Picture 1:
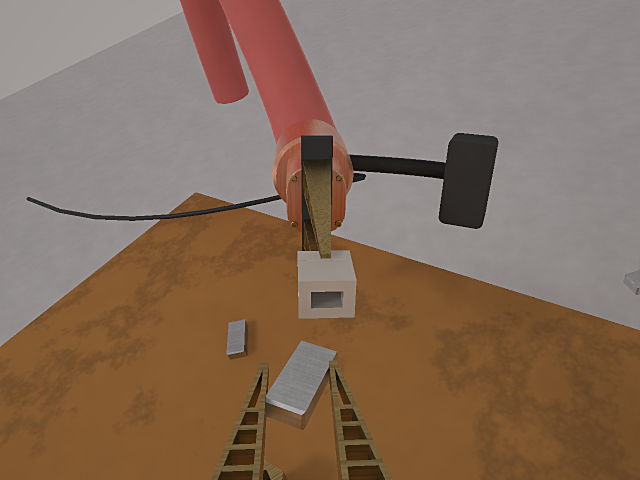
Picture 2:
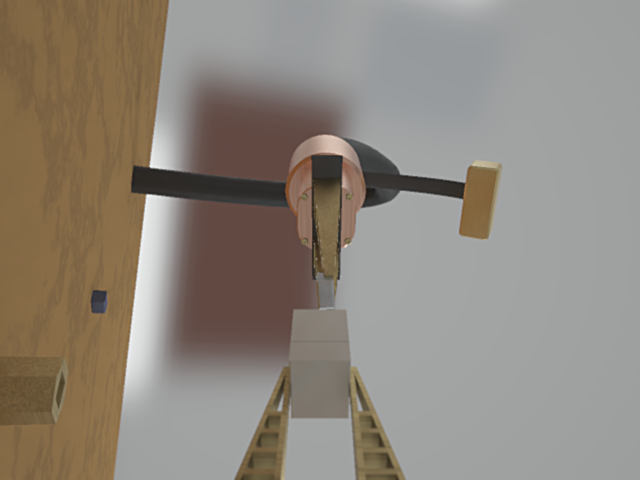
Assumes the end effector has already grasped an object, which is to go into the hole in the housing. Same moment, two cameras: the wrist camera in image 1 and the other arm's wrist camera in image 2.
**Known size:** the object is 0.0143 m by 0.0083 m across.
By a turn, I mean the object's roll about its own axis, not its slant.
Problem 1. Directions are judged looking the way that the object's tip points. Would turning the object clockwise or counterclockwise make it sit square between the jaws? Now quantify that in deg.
4° counterclockwise
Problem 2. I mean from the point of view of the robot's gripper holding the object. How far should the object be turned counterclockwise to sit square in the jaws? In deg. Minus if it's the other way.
4
